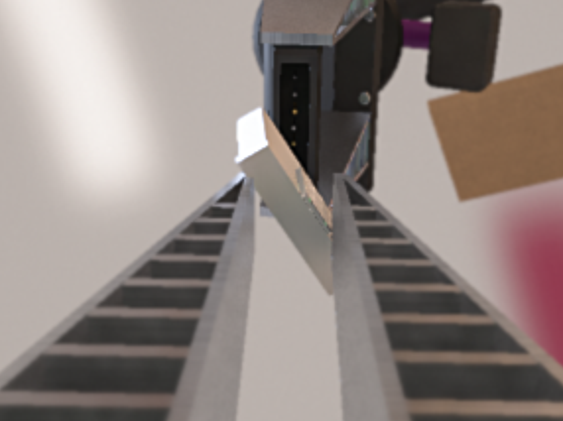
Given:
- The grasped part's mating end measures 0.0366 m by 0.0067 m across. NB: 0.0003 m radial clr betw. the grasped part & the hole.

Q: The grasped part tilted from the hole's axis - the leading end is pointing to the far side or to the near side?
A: near side
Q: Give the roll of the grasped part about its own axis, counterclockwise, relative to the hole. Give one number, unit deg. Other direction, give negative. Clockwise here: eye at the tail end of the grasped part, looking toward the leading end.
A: 32
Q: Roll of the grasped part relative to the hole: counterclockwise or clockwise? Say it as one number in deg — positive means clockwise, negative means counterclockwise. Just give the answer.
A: -32
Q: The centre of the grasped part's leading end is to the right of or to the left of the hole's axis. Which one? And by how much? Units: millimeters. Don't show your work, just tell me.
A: left, 1 mm
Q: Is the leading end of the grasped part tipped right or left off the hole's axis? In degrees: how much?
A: left, 5°
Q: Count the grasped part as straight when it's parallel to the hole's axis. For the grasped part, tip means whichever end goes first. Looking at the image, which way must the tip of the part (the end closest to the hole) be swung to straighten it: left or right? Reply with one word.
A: right
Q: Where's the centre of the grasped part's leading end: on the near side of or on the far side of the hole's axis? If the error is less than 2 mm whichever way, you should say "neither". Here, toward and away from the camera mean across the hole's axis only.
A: far side
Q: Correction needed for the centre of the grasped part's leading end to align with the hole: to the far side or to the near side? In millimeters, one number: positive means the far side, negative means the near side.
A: -7
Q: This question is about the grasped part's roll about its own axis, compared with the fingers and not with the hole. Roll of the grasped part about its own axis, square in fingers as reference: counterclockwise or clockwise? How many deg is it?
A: counterclockwise, 31°
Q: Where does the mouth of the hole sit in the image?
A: [294, 137]
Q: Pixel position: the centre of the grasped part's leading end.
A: [290, 174]
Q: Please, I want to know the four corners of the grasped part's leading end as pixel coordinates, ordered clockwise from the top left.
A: [237, 121], [262, 106], [338, 223], [315, 236]
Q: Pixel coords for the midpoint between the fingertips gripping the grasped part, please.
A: [293, 212]
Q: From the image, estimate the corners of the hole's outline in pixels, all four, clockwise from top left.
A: [280, 62], [310, 63], [306, 208], [278, 207]
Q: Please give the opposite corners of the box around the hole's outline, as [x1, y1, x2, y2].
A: [278, 62, 310, 208]
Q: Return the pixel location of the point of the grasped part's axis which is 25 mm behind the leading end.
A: [299, 223]
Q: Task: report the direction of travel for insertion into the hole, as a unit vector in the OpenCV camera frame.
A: [0.01, -0.32, 0.95]
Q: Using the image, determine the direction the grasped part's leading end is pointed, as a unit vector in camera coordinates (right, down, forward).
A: [-0.08, -0.41, 0.91]
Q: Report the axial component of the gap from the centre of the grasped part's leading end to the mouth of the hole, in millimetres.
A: 6 mm
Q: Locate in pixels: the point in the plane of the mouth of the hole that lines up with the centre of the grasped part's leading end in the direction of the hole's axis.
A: [290, 166]
